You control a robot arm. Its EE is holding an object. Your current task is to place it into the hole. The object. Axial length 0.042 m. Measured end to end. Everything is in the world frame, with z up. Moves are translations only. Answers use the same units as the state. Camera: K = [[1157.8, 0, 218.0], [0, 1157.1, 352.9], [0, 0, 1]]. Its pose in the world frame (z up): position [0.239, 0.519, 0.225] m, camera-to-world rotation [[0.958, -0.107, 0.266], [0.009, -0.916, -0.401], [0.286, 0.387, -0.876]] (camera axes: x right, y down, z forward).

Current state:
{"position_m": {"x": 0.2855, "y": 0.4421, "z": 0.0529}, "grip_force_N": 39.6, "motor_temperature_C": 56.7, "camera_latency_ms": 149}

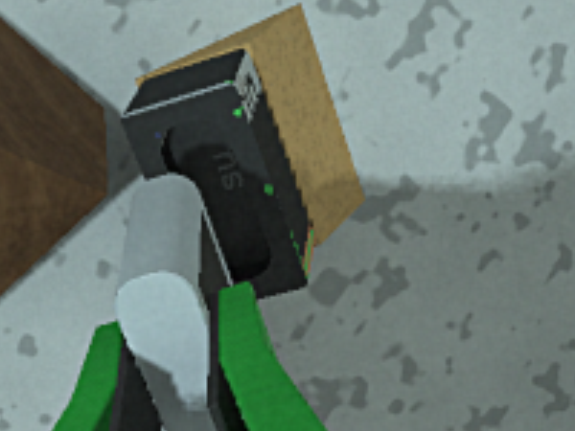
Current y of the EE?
0.4421 m

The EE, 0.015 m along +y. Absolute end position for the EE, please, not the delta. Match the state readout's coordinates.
{"x": 0.2855, "y": 0.4571, "z": 0.0529}

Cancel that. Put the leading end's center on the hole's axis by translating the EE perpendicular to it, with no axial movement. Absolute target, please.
{"x": 0.2872, "y": 0.4430, "z": 0.0539}
